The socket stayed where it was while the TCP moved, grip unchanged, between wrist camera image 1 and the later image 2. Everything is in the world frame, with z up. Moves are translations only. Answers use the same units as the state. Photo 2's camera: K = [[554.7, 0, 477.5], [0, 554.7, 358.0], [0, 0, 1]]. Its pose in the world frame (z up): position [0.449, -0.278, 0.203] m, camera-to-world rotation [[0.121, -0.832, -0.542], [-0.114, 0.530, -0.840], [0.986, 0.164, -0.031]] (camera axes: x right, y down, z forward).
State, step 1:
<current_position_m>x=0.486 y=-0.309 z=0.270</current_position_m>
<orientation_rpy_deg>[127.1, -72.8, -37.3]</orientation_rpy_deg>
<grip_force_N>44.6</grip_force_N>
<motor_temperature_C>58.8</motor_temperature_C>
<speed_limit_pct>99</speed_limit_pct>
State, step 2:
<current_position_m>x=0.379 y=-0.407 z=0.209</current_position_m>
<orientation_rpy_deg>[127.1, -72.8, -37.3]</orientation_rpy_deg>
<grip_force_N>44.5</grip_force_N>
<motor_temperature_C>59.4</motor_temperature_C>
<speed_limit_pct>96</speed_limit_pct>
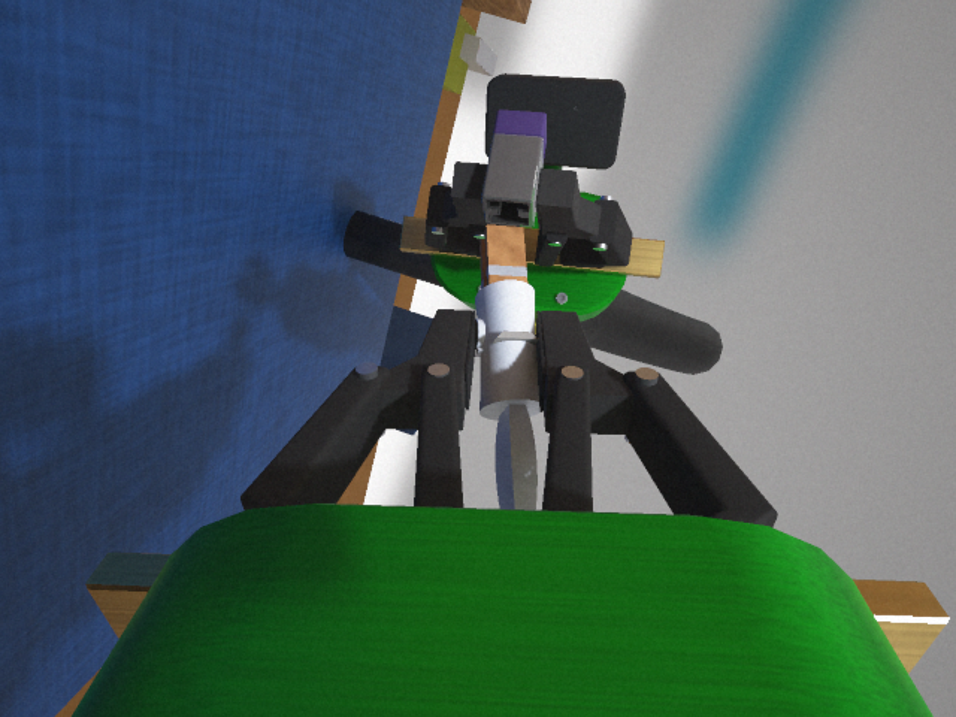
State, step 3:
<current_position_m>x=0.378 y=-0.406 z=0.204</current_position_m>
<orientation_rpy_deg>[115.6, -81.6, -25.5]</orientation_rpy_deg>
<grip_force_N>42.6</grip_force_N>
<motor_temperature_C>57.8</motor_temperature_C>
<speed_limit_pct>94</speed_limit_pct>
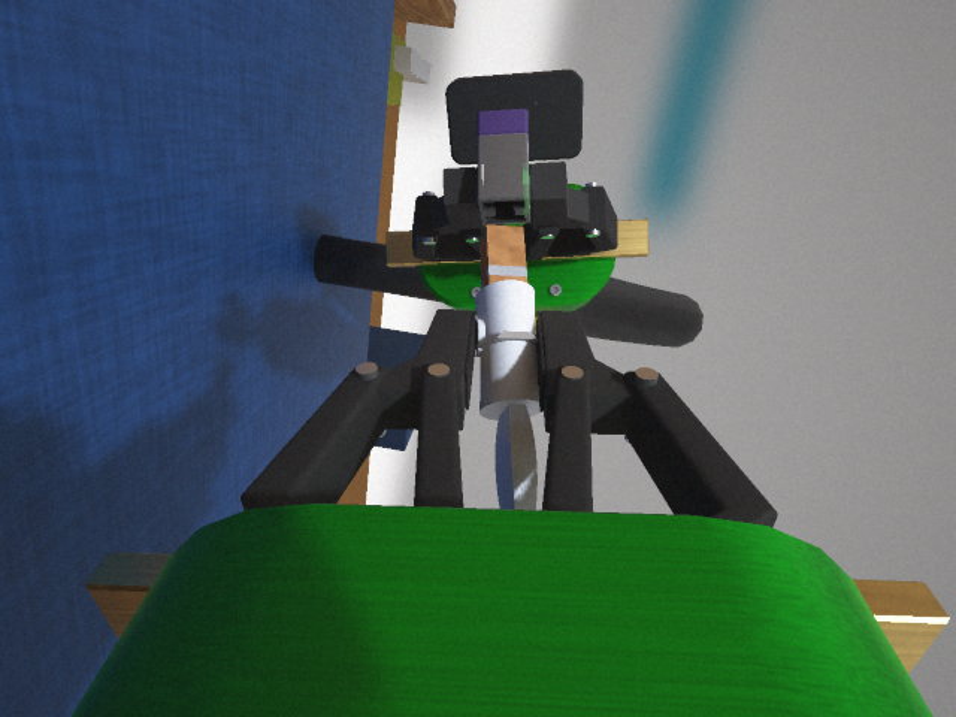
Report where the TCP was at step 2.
x=0.379 y=-0.407 z=0.209
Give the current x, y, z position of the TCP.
x=0.378 y=-0.406 z=0.204
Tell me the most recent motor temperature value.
57.8 C
